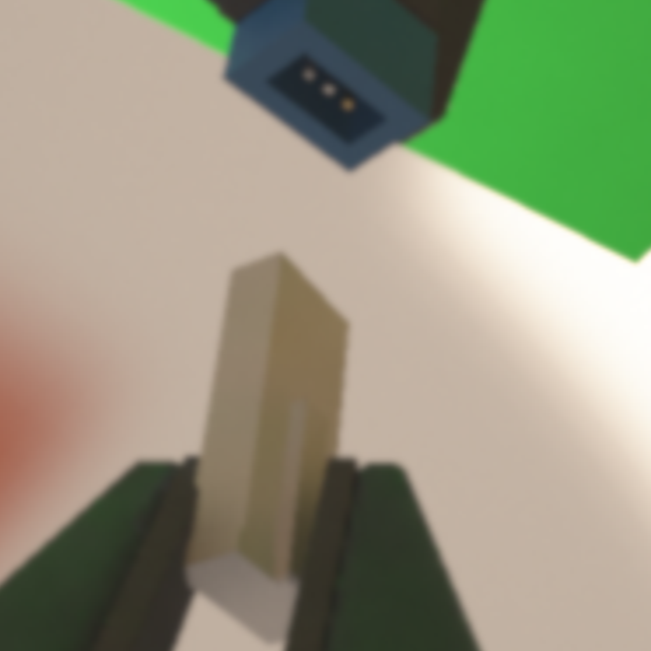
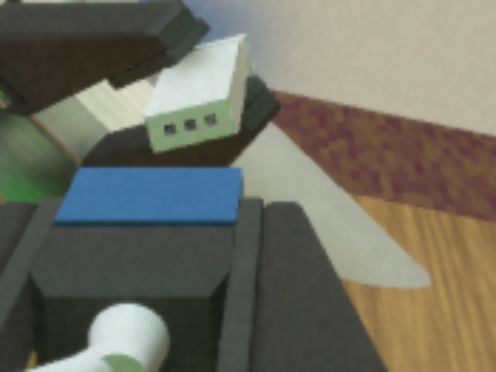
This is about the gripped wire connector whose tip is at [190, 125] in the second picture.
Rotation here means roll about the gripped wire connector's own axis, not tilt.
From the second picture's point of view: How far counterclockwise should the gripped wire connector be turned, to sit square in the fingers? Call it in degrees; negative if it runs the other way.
29

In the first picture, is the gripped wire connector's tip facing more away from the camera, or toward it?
Away
